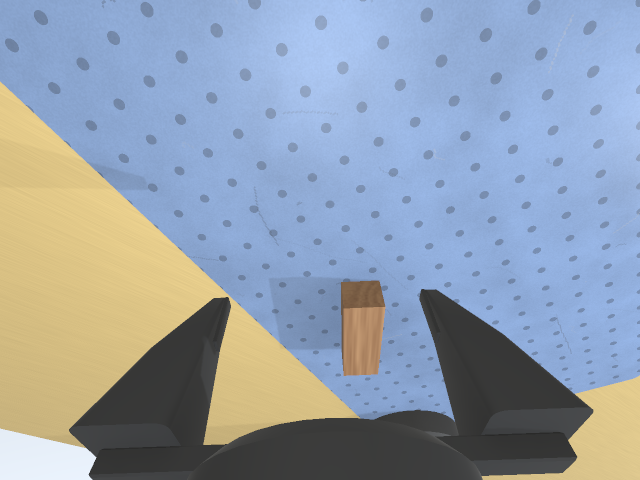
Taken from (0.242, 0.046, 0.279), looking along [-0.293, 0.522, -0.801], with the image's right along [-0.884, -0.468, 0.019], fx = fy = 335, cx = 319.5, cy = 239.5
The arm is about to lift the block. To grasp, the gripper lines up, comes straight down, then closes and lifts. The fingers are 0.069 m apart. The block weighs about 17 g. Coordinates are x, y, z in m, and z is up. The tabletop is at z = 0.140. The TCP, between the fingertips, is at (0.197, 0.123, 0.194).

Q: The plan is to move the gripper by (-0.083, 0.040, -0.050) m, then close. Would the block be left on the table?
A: Yes.

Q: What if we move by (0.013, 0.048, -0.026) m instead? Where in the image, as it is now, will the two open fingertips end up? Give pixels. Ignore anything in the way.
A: (182, 313) and (323, 308)

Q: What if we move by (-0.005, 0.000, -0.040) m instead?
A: (257, 240) and (406, 233)
